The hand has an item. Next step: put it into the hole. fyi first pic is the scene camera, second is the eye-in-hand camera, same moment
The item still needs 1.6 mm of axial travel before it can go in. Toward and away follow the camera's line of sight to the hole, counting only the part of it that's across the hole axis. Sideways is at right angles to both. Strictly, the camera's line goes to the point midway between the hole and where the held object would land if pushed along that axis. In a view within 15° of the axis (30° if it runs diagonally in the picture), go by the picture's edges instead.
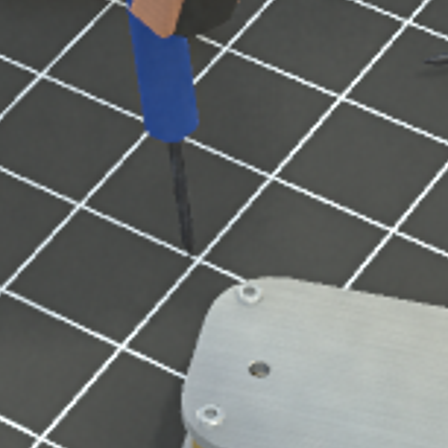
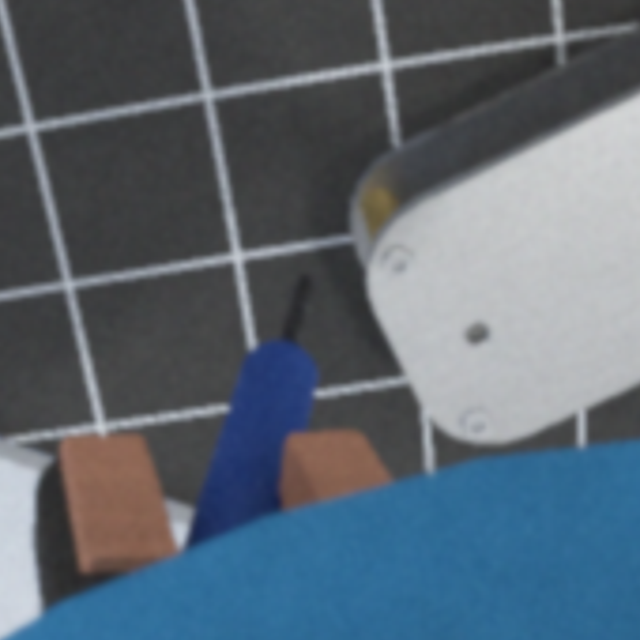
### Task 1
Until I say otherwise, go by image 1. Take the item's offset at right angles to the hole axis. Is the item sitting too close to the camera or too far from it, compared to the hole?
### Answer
Too far
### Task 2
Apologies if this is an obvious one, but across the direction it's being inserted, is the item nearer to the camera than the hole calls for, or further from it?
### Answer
further
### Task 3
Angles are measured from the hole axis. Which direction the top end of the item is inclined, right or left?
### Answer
It is inclined to the left.
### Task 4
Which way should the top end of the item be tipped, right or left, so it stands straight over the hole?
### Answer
It should be tipped right.
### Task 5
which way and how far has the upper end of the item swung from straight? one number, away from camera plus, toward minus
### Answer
+9°
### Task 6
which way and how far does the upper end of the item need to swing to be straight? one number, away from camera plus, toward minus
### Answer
-9°
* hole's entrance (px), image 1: [259, 368]
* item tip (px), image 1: [190, 256]
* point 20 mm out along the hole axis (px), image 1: [265, 279]
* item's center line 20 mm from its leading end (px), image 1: [175, 153]
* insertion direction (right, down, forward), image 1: [0.03, 0.64, 0.77]
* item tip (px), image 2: [306, 273]
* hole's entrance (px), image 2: [477, 334]
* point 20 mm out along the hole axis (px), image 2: [510, 419]
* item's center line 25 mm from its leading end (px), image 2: [280, 372]
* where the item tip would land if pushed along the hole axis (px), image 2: [305, 267]
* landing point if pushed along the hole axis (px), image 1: [190, 263]
